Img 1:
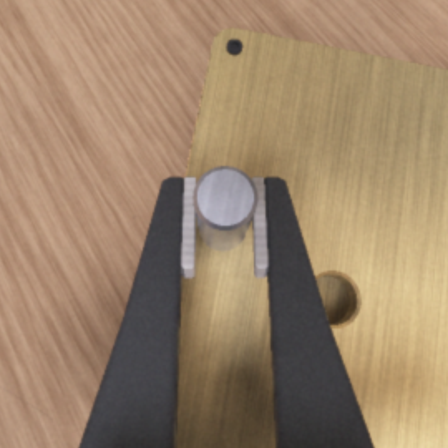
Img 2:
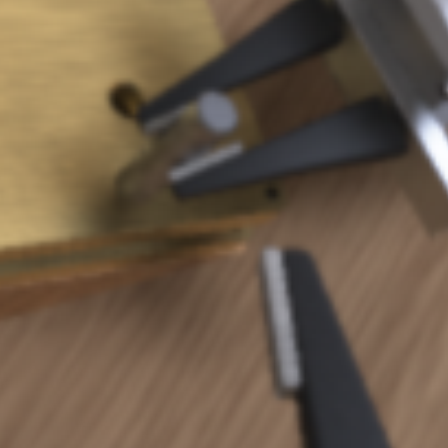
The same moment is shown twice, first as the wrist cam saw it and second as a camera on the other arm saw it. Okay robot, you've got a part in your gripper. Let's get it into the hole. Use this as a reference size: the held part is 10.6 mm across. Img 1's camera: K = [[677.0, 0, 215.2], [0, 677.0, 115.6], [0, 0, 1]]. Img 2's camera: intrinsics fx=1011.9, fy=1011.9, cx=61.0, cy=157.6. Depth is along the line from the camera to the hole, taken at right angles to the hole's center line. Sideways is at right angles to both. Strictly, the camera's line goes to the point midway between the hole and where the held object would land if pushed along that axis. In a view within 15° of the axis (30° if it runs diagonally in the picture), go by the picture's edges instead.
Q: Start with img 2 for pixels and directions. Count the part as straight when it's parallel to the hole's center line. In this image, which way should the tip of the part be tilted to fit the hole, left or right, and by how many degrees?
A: Right, 3 degrees
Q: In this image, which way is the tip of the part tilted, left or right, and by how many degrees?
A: Left, 3 degrees
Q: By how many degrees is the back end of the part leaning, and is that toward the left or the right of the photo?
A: 3°, toward the right.
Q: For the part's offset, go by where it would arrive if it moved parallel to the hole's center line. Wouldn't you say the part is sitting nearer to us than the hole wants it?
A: Yes
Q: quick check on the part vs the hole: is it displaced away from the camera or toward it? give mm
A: toward the camera, 24.4 mm
